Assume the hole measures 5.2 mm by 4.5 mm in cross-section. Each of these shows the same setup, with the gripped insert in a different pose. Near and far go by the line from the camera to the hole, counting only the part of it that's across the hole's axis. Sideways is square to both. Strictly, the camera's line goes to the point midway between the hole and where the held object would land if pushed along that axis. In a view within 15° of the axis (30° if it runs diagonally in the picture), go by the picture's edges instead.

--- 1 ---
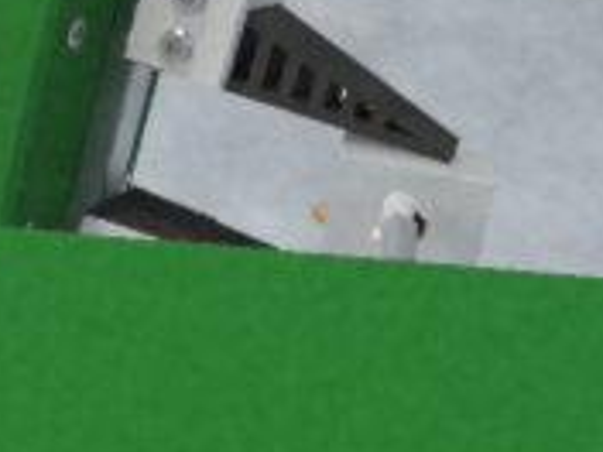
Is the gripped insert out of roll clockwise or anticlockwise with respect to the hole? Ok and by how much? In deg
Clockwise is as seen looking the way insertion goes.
anticlockwise, 16°

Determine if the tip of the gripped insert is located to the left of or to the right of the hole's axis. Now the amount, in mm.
left, 2.0 mm

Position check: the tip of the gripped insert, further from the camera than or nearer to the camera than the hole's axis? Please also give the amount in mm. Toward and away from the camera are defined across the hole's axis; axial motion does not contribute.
nearer, 5.0 mm

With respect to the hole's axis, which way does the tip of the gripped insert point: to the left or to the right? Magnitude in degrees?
left, 1°
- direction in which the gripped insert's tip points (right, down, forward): [0.06, -0.32, 0.94]
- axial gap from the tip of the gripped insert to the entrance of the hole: 6.1 mm

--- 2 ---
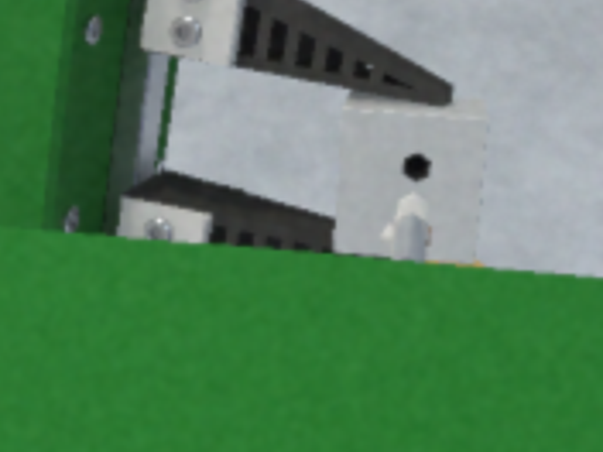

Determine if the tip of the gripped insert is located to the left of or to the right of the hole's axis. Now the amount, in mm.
0.0 mm

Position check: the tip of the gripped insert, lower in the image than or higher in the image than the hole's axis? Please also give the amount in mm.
0.0 mm

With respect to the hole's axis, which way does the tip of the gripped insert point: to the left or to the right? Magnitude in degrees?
0°
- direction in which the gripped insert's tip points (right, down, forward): [0.09, -0.32, 0.94]

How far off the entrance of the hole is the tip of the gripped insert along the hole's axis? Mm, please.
Hard to tell from nearly end-on: probably 16 to 37 mm. A side view would settle it.

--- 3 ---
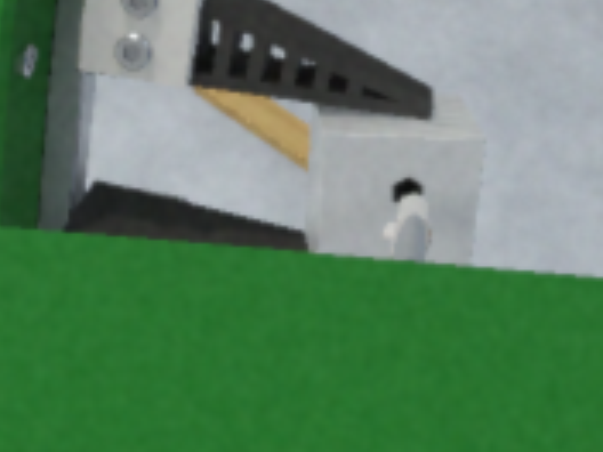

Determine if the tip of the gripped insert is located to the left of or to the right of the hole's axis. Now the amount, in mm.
0.0 mm

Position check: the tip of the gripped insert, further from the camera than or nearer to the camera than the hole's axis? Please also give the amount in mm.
0.0 mm

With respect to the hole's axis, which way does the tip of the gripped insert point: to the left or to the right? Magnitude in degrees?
right, 7°
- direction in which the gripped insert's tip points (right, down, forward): [0.09, -0.32, 0.94]
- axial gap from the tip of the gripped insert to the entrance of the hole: 4.9 mm

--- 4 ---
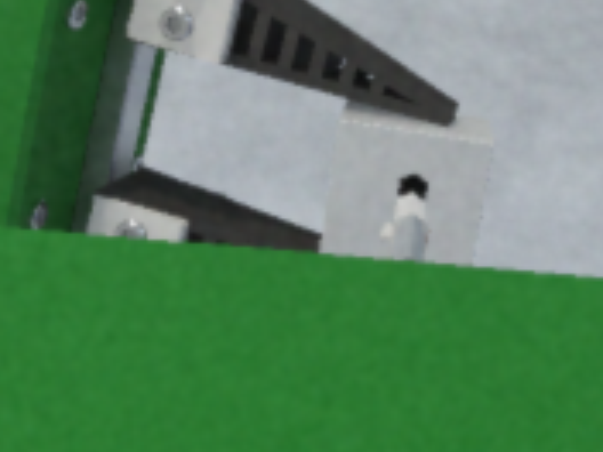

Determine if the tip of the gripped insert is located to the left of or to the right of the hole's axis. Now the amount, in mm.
left, 0.1 mm

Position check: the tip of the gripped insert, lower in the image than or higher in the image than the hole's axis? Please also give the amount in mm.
higher, 0.1 mm

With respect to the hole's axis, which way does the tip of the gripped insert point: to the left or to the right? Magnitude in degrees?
0°
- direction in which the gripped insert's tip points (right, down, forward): [0.09, -0.32, 0.94]

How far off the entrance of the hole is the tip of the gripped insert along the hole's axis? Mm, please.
Hard to tell from nearly end-on: probably 2 to 22 mm. A side view would settle it.

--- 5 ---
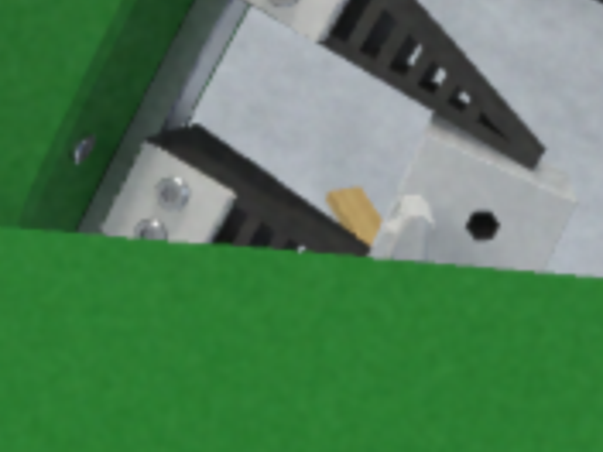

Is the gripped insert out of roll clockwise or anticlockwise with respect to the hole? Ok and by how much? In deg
clockwise, 1°

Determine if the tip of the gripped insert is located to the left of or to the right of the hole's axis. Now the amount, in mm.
left, 10.2 mm

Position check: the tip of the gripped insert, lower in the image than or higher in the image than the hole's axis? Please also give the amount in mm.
higher, 2.5 mm

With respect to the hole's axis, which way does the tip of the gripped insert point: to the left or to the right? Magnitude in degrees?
left, 2°
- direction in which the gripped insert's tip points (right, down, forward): [0.09, -0.32, 0.94]
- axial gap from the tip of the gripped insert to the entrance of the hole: 0.2 mm

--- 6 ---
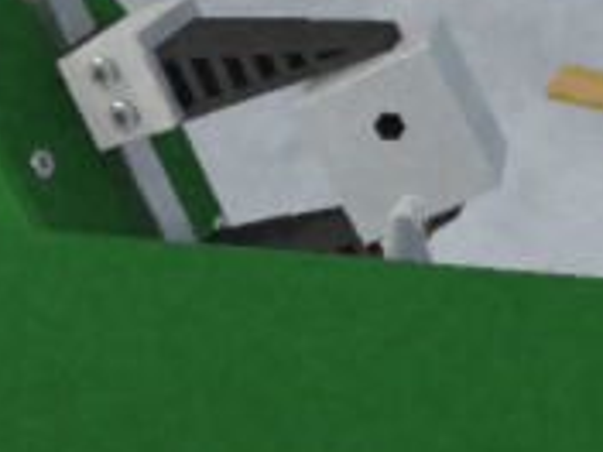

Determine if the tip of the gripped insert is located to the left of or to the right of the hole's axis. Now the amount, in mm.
right, 7.1 mm

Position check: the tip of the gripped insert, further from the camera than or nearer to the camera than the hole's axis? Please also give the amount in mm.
further, 6.6 mm

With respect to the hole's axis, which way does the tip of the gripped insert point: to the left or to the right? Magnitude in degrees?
left, 2°
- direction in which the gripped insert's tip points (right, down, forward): [0.09, -0.32, 0.94]
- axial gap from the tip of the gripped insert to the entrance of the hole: 10.5 mm

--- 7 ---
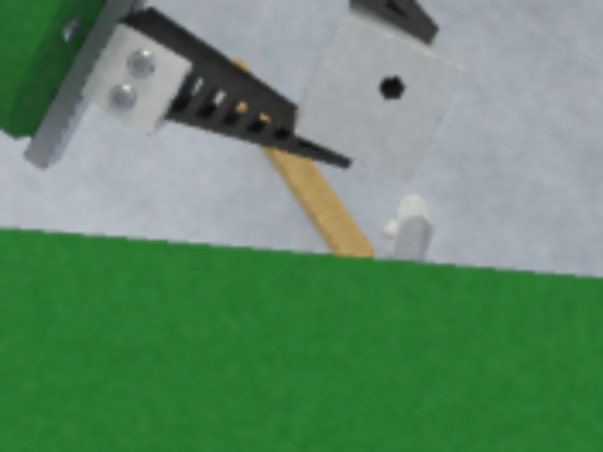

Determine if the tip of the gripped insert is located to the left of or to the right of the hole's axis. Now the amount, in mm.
right, 0.1 mm

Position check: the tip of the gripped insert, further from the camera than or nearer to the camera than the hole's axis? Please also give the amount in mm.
further, 3.6 mm

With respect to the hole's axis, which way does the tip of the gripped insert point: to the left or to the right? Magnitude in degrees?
right, 4°
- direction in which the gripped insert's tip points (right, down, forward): [0.09, -0.32, 0.94]

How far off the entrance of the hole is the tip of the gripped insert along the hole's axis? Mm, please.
Hard to tell from nearly end-on: probably 44 to 67 mm. A side view would settle it.

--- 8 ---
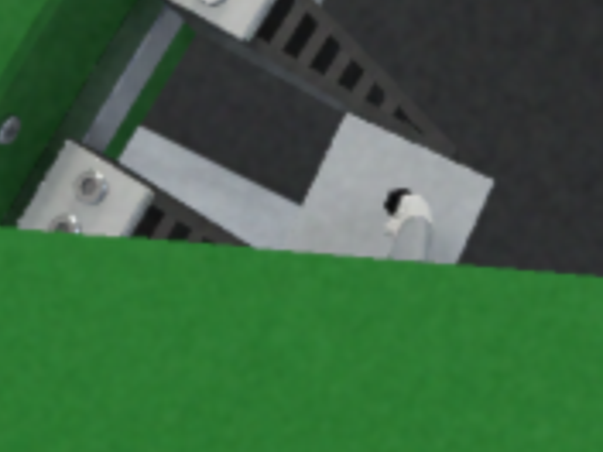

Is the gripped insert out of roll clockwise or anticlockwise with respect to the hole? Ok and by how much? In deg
anticlockwise, 1°

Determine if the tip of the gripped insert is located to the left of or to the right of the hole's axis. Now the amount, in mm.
right, 1.8 mm

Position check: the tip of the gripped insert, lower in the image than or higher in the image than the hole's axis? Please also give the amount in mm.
lower, 0.5 mm

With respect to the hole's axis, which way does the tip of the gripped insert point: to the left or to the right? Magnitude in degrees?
right, 3°
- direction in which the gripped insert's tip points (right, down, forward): [0.09, -0.32, 0.94]

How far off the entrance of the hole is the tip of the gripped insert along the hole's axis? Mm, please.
Hard to tell from nearly end-on: probably 0 to 12 mm. A side view would settle it.
